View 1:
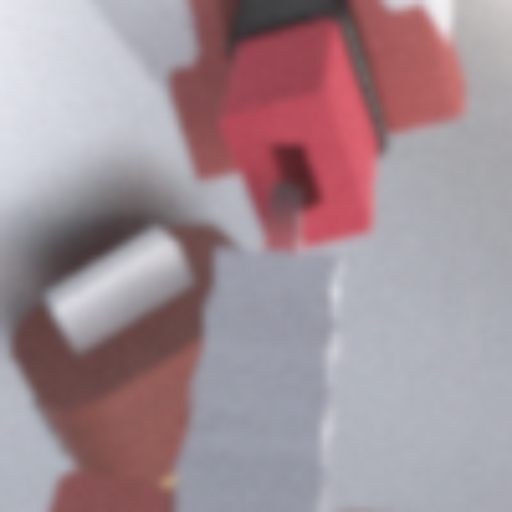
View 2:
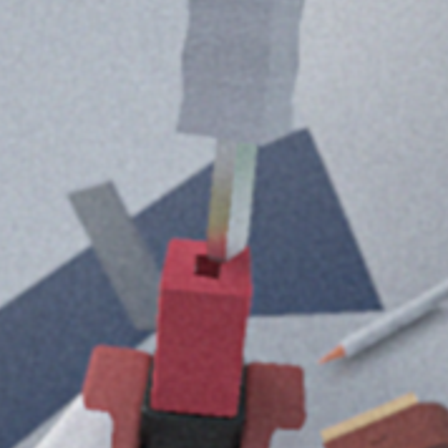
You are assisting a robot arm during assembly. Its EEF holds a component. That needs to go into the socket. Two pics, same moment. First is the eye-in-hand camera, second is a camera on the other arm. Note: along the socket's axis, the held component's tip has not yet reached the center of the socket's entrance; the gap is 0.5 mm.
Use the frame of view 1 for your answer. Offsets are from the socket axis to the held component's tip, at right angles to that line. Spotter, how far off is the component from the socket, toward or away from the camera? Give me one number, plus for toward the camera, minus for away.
-4 mm

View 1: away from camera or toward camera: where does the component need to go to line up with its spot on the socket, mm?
toward camera, 4 mm

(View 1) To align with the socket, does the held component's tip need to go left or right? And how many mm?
1 mm right

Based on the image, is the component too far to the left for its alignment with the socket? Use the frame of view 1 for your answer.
Yes

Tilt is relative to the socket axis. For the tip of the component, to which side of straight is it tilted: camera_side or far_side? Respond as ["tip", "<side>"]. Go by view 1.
["tip", "camera_side"]

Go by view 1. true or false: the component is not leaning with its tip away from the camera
true

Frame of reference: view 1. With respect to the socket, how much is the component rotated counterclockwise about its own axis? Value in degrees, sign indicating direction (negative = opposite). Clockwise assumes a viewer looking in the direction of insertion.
-20

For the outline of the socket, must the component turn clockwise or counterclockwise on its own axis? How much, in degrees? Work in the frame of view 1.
20 deg counterclockwise

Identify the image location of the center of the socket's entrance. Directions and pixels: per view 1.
(297, 176)

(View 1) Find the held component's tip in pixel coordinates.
(287, 211)

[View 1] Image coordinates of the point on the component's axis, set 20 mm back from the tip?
(274, 322)

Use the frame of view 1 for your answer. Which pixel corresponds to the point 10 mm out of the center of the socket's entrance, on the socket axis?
(291, 223)

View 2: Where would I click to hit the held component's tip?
(225, 254)

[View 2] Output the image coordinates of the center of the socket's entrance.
(207, 265)

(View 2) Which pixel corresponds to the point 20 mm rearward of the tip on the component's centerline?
(238, 122)

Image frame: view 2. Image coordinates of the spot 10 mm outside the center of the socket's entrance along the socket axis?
(213, 200)

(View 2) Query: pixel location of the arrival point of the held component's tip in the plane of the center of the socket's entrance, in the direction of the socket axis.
(224, 257)

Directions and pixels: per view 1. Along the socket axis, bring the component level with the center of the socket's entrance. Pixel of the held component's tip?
(287, 208)
